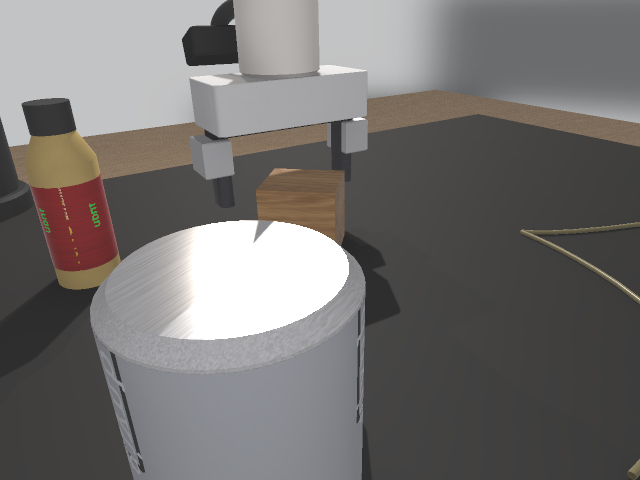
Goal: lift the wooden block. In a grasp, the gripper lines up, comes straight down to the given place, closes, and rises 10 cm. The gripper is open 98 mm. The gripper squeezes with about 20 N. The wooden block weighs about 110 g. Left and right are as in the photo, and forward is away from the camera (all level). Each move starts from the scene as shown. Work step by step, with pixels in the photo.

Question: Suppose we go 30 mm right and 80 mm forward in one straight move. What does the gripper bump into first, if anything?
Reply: Path of the gripper's tip: [286, 190] to [322, 162]
Height above the table: 41 mm to 41 mm
Nothing is in the way.
Answer: Nothing

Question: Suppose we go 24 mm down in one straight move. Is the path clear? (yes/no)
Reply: Path of the gripper's tip: [286, 190] to [288, 215]
Height above the table: 41 mm to 17 mm
Nothing is in the way.
Answer: yes

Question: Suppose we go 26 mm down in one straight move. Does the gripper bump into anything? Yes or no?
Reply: Path of the gripper's tip: [286, 190] to [288, 218]
Height above the table: 41 mm to 15 mm
Nothing is in the way.
Answer: No
